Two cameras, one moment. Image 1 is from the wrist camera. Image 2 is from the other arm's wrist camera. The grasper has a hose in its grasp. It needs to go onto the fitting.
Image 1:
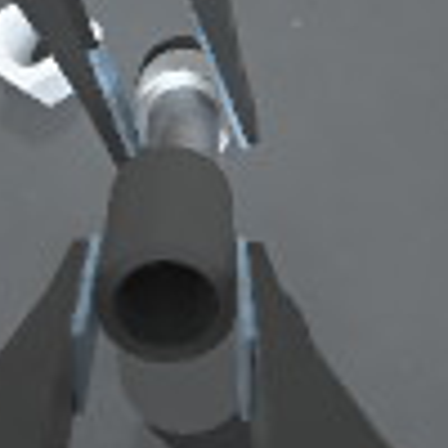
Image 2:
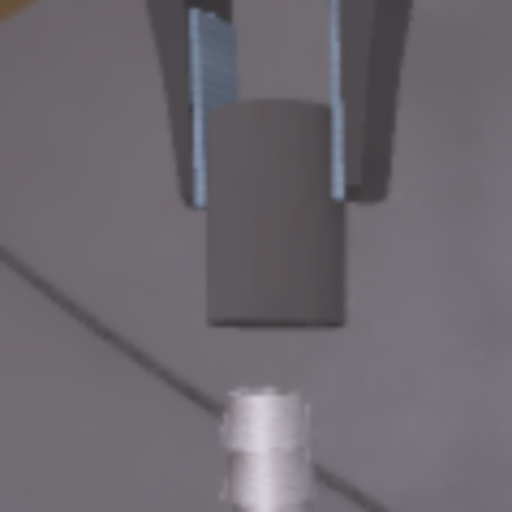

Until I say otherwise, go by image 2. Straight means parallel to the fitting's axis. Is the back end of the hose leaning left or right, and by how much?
Right, 3°

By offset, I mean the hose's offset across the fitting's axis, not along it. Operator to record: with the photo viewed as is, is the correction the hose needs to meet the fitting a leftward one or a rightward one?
Leftward

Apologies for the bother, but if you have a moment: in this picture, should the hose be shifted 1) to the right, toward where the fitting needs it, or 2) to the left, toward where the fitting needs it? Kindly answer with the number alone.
2

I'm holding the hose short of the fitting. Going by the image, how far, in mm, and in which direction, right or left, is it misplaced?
2 mm, right

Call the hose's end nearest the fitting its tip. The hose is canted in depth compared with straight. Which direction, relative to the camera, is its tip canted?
Toward the camera

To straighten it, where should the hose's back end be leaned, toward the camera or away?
It should be leaned toward the camera.

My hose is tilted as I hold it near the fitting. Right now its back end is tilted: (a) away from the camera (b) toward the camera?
a
